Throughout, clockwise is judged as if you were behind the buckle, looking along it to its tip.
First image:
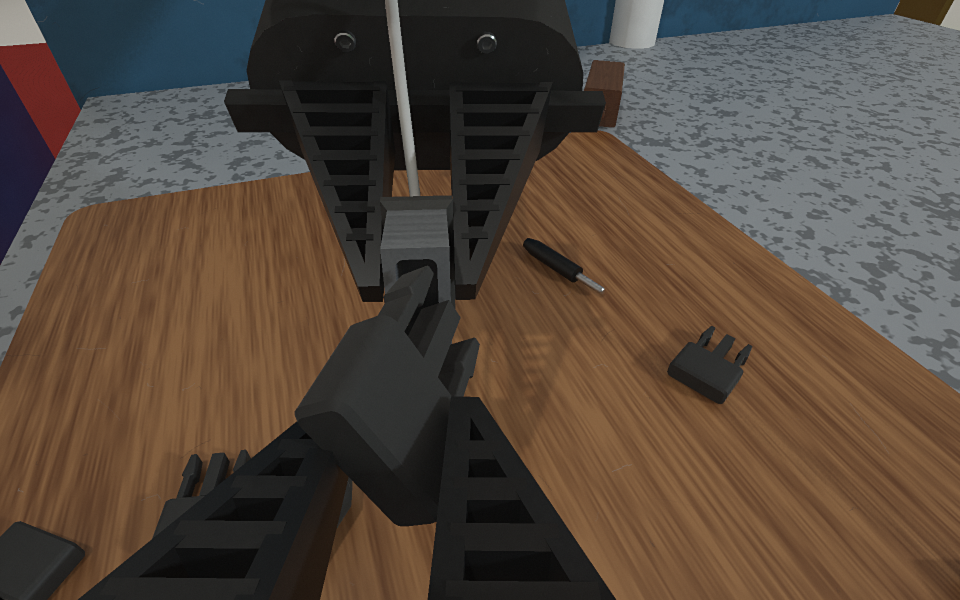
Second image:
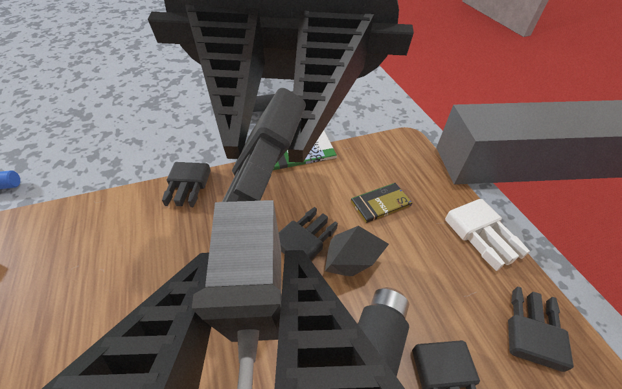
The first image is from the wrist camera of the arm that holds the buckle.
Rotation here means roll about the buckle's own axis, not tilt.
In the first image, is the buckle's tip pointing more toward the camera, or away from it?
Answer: Away
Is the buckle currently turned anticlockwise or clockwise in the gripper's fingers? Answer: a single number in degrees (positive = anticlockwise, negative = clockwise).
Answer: 28.7
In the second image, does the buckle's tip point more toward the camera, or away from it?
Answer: Toward
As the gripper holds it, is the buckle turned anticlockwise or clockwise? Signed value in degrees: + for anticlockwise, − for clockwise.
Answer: 28.7
